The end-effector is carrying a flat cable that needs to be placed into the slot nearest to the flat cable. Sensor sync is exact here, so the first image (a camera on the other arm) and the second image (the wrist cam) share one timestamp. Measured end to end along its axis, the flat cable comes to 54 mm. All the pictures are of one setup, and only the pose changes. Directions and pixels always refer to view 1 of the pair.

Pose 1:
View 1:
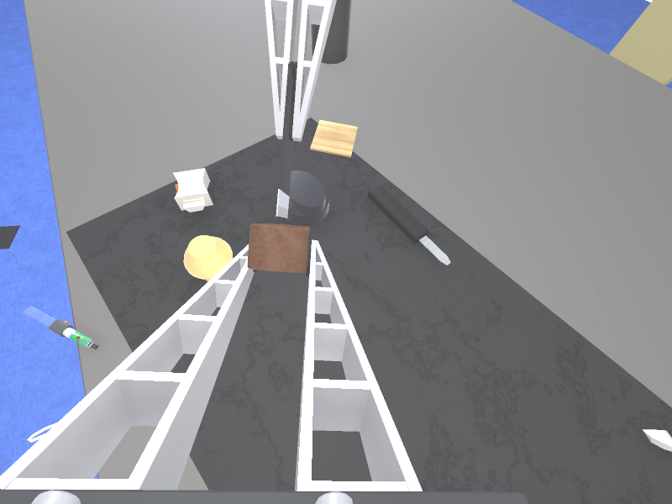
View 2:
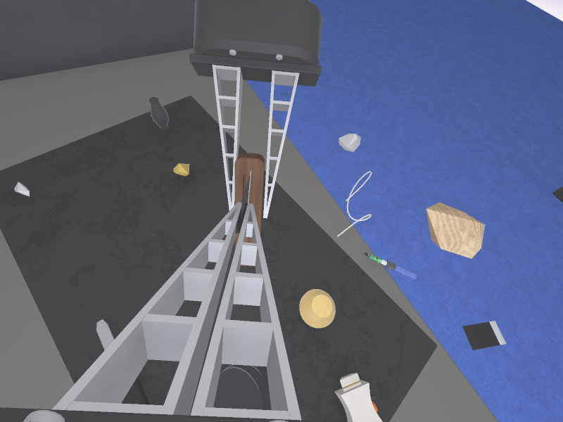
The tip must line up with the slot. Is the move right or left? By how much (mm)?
5 mm right

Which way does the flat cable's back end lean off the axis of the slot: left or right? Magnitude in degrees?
0°

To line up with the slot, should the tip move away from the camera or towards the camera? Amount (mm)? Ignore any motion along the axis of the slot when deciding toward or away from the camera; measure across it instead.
5 mm away

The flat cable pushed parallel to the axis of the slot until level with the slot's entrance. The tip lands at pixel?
(281, 225)

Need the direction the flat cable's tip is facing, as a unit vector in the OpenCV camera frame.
[-0.10, 0.99, 0.09]

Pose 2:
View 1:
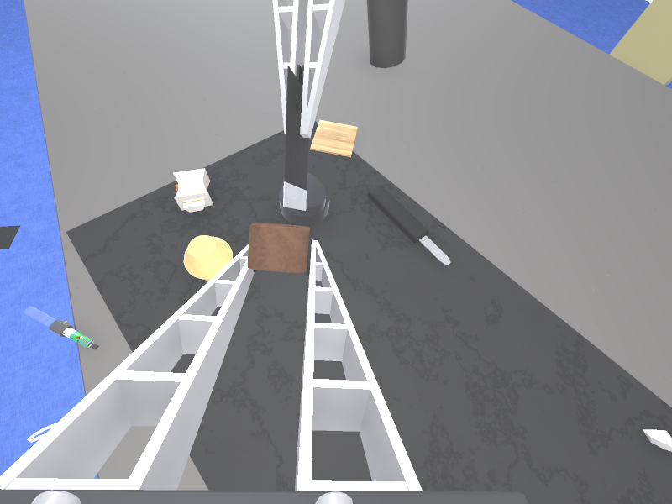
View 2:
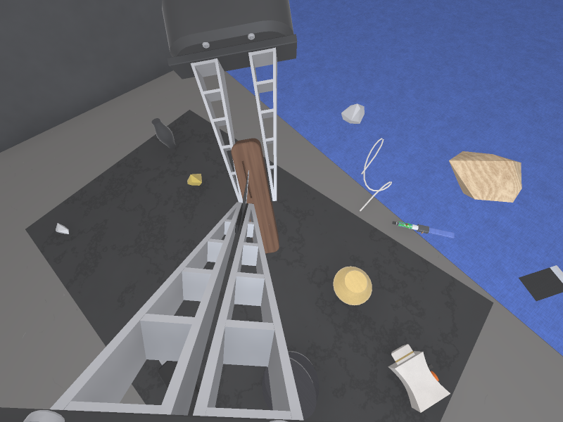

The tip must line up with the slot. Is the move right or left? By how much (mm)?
0 mm

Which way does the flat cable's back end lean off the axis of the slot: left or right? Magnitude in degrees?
3° left

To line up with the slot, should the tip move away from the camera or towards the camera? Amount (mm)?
4 mm towards

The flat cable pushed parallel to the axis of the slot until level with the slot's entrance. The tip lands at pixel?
(294, 226)

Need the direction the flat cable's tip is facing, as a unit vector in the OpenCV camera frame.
[-0.05, 0.99, 0.09]

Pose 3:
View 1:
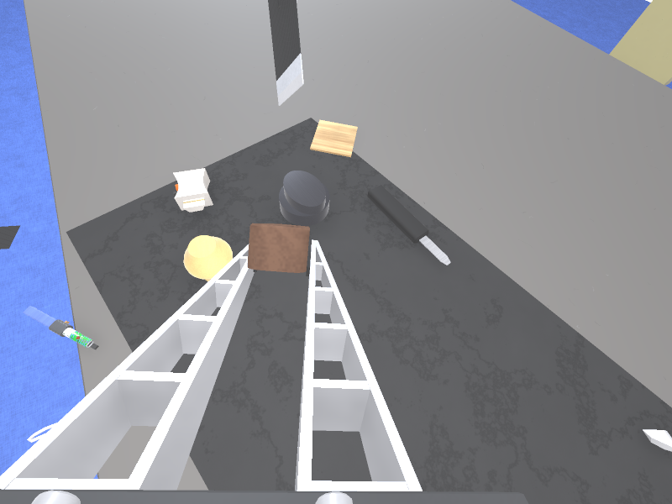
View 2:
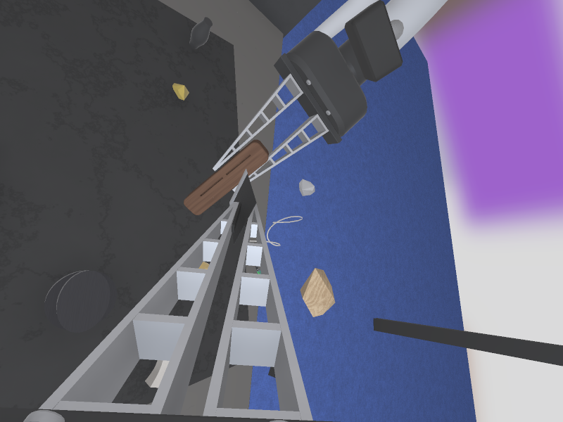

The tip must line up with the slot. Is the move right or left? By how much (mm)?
6 mm right

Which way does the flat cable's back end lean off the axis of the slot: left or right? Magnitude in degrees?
10° left

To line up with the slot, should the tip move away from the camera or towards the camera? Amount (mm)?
4 mm away

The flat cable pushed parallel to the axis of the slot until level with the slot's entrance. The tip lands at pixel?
(280, 225)

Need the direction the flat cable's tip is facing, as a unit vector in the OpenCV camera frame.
[0.07, 0.97, 0.22]

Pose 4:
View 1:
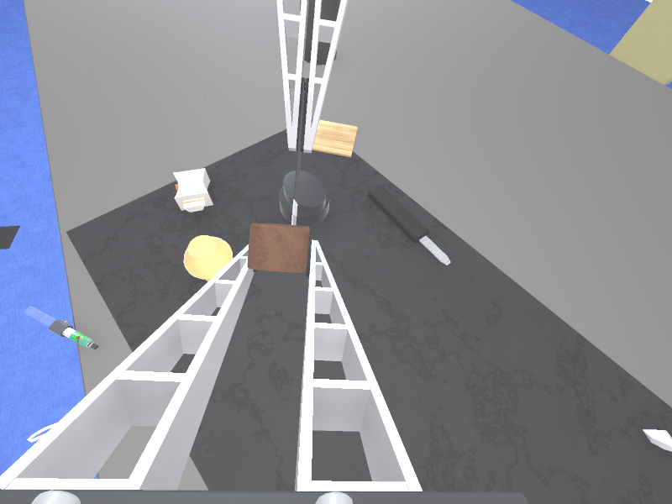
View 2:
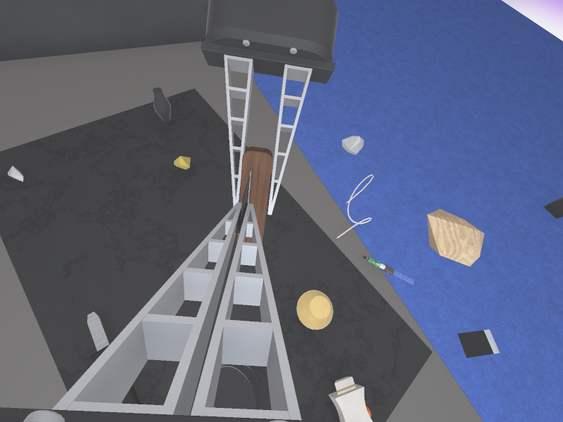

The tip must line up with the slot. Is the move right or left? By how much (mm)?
0 mm

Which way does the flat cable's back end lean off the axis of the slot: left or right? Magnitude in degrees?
0°

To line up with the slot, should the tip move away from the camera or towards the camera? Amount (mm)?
0 mm

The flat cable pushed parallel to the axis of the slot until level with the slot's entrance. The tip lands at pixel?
(293, 226)

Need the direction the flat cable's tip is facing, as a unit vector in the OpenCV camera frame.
[-0.09, 0.99, 0.09]

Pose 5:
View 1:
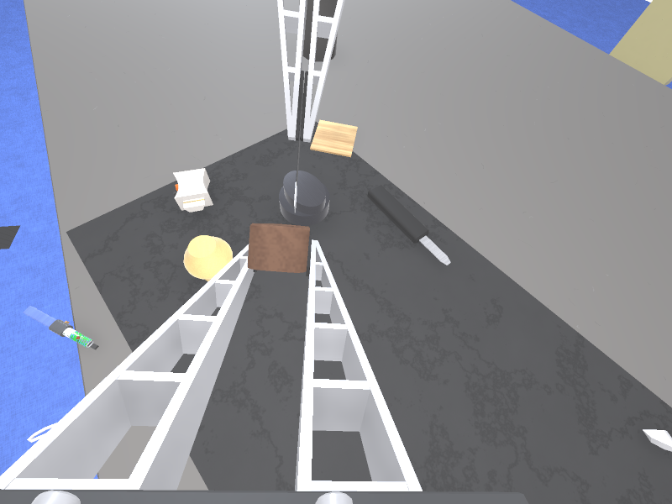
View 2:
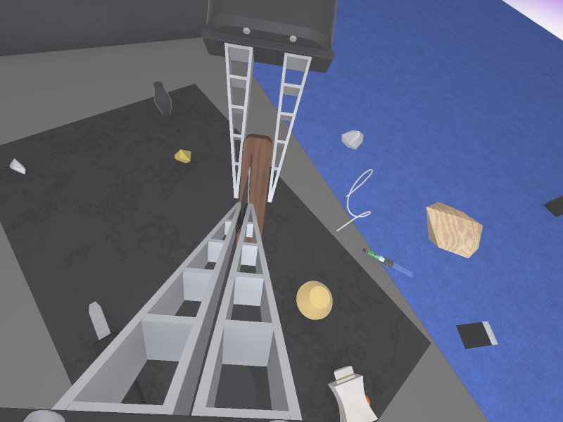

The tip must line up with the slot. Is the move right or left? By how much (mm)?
0 mm

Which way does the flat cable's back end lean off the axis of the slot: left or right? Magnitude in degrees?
1° left

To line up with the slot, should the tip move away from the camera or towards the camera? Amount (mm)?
6 mm towards

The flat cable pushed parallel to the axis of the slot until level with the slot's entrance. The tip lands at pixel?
(293, 226)

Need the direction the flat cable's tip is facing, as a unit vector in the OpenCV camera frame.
[-0.07, 1.00, 0.02]

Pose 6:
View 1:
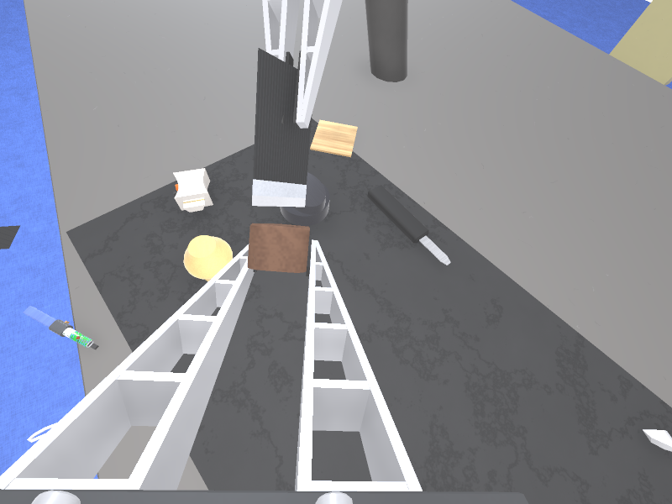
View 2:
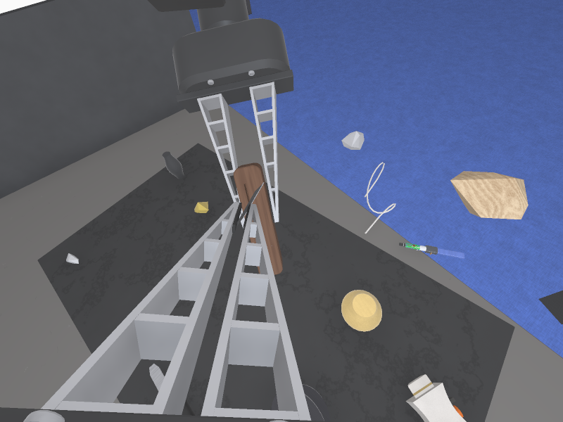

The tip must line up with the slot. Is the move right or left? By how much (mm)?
6 mm right

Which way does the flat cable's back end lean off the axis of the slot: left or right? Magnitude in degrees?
1° left

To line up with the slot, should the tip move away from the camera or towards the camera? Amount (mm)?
3 mm away

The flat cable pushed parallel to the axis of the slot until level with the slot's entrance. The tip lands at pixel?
(279, 225)

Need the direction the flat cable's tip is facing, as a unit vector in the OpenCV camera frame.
[-0.10, 0.97, 0.21]
